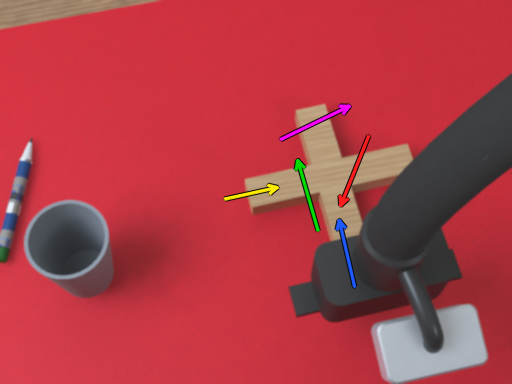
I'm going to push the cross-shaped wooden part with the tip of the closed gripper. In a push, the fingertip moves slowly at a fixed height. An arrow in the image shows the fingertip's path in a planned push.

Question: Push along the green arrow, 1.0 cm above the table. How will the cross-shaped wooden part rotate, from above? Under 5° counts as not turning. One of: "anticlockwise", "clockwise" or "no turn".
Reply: clockwise
